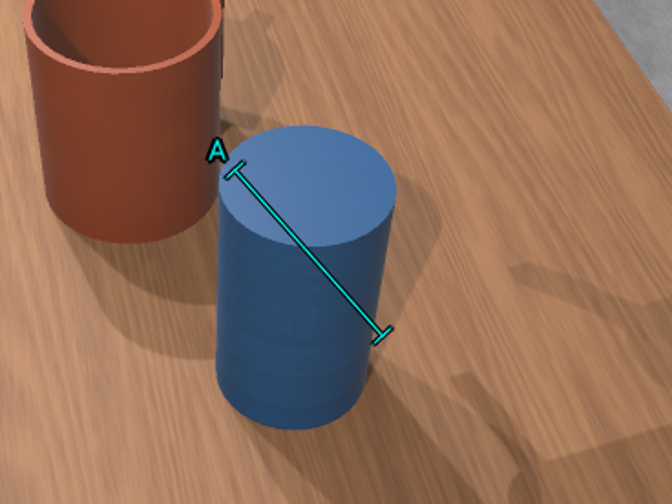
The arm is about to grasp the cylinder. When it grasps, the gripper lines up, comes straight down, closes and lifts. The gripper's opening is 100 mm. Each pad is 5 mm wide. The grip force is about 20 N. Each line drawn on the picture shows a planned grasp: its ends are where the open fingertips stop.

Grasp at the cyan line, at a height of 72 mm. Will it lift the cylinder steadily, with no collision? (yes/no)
yes
